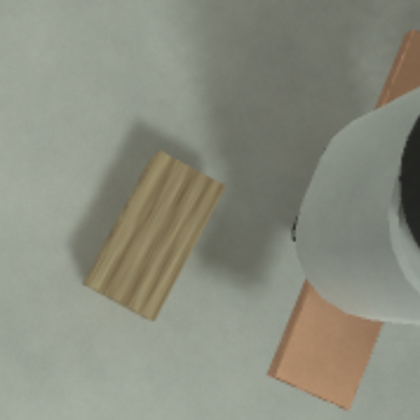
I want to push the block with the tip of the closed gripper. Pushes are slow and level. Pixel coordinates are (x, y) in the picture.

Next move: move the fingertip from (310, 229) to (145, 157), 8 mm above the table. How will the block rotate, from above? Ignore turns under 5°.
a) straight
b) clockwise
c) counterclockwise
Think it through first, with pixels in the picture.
In the picture, it goes mostly left.
The center of mass is at (150, 236).
The push's line passes above the center of mass.
Pushing left, above the center of mass, turns it counterclockwise.
Answer: c
